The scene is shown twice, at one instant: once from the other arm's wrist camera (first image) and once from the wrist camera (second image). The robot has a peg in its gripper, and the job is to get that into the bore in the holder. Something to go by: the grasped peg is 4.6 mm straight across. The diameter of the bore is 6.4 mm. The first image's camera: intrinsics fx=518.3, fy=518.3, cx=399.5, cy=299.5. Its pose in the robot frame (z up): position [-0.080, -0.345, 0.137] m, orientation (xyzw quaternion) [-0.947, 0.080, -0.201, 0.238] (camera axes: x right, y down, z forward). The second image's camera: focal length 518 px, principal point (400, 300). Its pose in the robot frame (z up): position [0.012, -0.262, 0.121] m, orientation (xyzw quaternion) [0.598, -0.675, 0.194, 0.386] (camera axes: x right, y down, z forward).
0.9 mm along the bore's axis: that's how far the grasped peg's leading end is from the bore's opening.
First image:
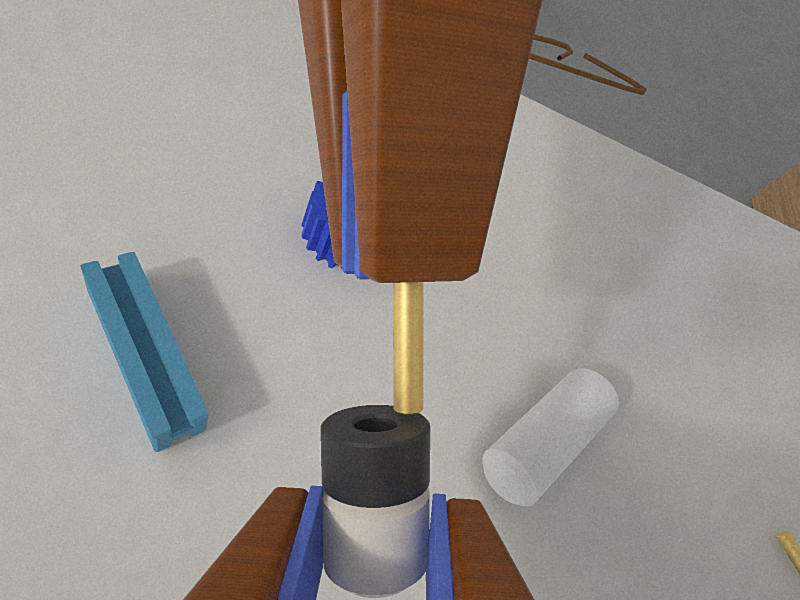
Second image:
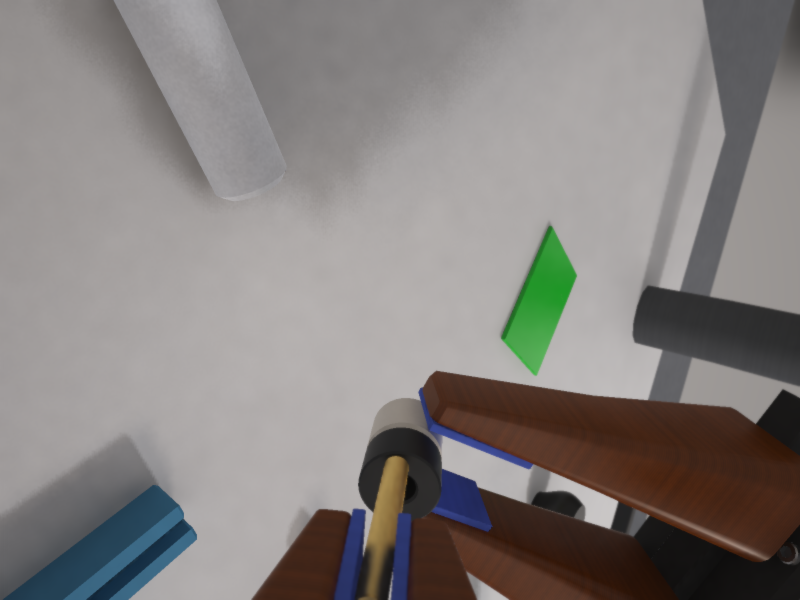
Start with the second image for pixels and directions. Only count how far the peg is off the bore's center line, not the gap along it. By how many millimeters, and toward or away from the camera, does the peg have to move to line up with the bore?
5.6 mm away from the camera.
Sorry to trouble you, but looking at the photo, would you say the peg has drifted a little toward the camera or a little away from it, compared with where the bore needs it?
toward
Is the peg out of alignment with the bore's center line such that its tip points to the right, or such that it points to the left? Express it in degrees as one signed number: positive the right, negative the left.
1
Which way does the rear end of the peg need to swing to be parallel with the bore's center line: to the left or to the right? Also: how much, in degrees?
right, 1°
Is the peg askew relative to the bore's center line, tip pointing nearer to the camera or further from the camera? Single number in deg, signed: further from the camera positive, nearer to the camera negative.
0
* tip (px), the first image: (408, 410)
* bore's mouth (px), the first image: (375, 422)
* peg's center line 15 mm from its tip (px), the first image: (408, 314)
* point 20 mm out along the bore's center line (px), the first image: (375, 289)
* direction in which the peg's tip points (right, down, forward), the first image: [0.00, 0.99, 0.12]
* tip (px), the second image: (396, 466)
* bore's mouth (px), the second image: (399, 488)
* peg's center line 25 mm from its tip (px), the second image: (377, 568)
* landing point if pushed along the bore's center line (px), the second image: (397, 463)
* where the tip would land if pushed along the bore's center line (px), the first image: (408, 415)
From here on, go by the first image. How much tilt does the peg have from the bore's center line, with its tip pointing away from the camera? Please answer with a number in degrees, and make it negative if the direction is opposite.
-1
